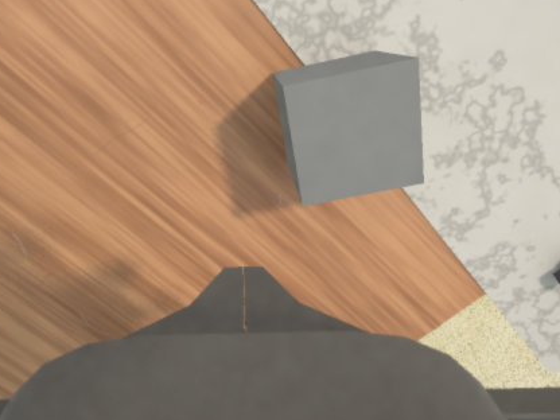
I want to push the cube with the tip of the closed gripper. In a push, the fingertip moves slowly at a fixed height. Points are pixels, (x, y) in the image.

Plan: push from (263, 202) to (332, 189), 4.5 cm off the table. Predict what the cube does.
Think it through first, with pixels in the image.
In the image, it goes mostly right.
The center of mass is at (341, 123). Projected to the push's height, it's at (351, 132).
The push's line passes below the center of mass.
Pushing right, below the center of mass, turns it counterclockwise.
Answer: It slides, and turns counterclockwise by about 25° (seen from above).
